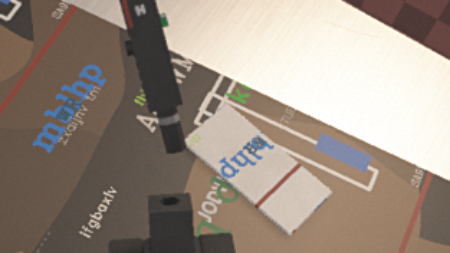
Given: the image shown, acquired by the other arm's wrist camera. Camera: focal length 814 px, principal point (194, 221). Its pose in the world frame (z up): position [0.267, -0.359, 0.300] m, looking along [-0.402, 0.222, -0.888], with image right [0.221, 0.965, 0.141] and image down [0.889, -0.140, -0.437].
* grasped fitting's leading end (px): (177, 151)
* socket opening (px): (169, 201)
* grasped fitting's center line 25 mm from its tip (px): (144, 28)
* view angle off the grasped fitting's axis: 78 degrees
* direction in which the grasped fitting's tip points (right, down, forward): [0.25, 0.92, 0.29]
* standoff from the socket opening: 11 mm
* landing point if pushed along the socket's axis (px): (179, 200)
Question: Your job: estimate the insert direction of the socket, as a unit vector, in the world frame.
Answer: [0.64, 0.00, -0.77]
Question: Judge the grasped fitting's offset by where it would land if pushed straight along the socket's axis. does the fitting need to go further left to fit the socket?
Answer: yes
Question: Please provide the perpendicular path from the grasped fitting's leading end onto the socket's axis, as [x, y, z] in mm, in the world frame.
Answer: [-0.3, -1.9, -0.3]
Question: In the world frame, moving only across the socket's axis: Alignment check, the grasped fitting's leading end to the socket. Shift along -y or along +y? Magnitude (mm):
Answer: -y, 2 mm
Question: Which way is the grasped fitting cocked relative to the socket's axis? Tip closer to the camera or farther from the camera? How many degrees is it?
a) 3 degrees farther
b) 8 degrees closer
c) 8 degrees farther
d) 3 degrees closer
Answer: b
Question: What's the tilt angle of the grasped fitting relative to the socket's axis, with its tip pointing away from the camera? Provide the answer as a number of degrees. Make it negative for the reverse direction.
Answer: -8
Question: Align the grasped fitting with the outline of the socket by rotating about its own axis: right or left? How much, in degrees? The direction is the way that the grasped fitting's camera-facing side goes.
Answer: Unclear from this view: probably between 27 degrees left and 5 degrees right. A closer look or another angle would help.
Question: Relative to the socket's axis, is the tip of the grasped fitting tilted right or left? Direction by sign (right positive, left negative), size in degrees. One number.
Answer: 12
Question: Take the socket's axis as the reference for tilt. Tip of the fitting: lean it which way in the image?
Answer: Left
